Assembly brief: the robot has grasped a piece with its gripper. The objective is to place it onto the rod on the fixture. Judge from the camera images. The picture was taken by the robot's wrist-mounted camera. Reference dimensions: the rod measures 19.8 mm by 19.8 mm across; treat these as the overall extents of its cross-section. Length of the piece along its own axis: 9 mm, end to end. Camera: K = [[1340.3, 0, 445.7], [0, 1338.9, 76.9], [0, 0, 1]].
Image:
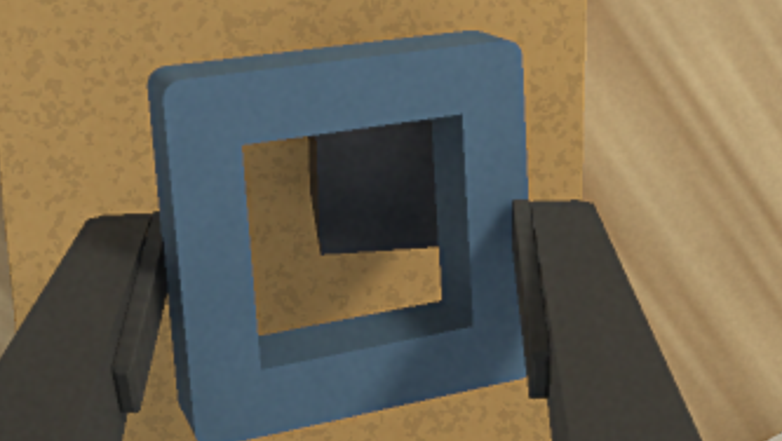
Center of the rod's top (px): (401, 172)
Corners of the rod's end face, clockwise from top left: (314, 97), (482, 89), (482, 244), (320, 255)
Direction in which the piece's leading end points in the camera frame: [-0.38, -0.16, 0.91]
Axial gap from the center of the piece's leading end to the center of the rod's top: 10.0 mm
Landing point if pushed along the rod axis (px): (329, 186)
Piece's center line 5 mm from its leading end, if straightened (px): (339, 234)

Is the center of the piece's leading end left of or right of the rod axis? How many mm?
Left, 8.6 mm

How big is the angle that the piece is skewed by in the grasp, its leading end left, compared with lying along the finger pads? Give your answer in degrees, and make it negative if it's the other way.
21.1

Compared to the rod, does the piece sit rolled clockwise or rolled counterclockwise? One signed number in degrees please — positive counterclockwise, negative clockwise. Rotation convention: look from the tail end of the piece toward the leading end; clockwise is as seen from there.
1.3

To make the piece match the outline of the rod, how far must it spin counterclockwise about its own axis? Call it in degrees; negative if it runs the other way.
-1.3

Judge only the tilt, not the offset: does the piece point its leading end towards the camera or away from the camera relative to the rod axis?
Away

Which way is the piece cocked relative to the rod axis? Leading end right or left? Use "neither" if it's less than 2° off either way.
Left

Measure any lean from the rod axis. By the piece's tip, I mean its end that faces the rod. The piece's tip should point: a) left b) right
b
